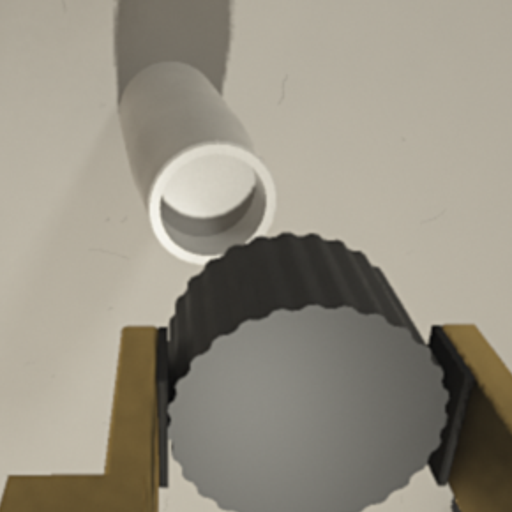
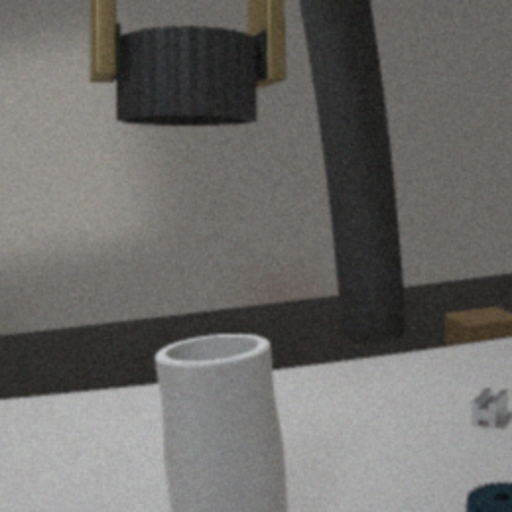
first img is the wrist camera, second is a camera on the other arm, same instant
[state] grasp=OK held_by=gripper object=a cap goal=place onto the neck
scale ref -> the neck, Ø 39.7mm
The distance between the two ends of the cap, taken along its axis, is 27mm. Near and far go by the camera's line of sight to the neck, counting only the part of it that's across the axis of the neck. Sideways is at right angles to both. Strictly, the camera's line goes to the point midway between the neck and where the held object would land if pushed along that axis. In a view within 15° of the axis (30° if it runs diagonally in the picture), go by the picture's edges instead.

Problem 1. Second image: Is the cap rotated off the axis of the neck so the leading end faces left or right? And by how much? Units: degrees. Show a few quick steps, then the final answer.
Leading end at (186, 120)
20 mm back along its center line: (186, 61)
If it were straight, that would be at (178, 61)
The difference has a component of 7.9 px right
At about 3.04 px/mm, that's 7.9 / 3.04 = 2.6 mm
Its rear end leans asin(2.6 / 20) = 7° that way, so its leading end points left
=> left, 7°
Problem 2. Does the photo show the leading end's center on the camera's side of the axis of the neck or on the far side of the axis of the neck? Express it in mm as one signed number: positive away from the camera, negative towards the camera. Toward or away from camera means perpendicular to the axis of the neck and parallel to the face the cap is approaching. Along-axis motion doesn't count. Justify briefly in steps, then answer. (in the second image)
The second image: leading end at (186, 120), neck at (212, 348)
The first image: leading end at (282, 338), neck at (213, 207)
Let g be the gap along the axis, d the offset away from the second image's camera, and s the offset to the right in the second image
s ≈ 1.0 mm
In the second image it looks 74.2 mm out along the axis: 0.97 g + 0.24 d = 74.2
In the first image it looks 29.4 mm out along the axis: 0.42 g + 0.72 d - 0.56 s = 29.4
Solving: g = 77.4 mm, d = -3.5 mm
=> -3.5
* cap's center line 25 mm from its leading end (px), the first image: (304, 418)
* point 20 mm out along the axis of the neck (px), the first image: (226, 235)
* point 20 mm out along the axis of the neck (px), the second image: (205, 291)
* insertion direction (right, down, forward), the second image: [0.13, 0.98, 0.16]
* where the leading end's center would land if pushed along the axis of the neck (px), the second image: (215, 350)
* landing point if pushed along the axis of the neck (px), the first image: (212, 196)
